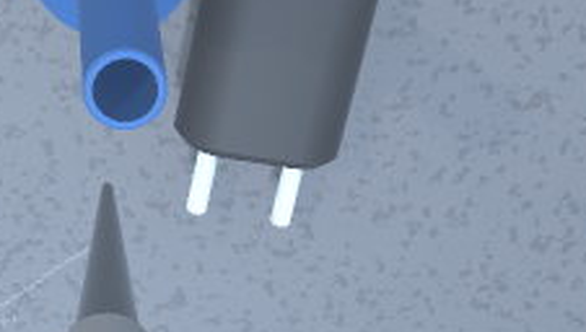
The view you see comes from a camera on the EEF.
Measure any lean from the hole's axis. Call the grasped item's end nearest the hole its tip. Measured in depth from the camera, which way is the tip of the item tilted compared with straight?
Away from the camera
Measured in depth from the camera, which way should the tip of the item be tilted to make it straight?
Toward the camera
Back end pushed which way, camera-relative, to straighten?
Away from the camera.
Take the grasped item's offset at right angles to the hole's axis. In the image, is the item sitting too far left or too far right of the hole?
Left
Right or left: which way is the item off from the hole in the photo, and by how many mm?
Left, 3.6 mm
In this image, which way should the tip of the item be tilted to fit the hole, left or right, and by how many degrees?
Left, 2 degrees
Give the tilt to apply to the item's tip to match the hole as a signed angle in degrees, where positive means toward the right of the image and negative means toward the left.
-2°
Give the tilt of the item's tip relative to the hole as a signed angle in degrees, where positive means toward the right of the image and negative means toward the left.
+2°
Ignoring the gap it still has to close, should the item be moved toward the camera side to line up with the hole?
Yes
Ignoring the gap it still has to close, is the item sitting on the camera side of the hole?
No
